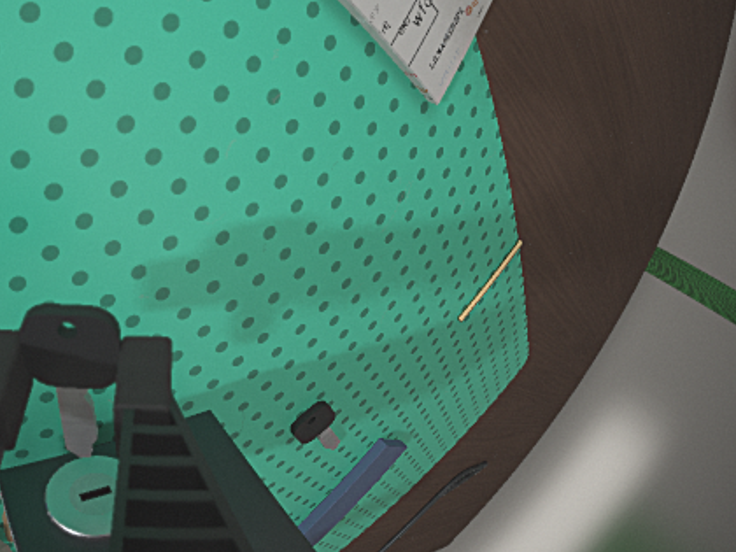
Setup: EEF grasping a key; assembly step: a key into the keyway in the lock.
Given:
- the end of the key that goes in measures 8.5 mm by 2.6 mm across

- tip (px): [85, 453]
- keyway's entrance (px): [95, 493]
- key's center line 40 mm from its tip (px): [69, 330]
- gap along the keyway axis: 20.5 mm
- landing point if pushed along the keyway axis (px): [92, 497]
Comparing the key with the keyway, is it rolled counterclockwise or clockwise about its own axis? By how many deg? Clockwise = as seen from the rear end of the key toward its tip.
clockwise, 25 degrees
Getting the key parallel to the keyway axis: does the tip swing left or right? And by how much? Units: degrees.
0 degrees
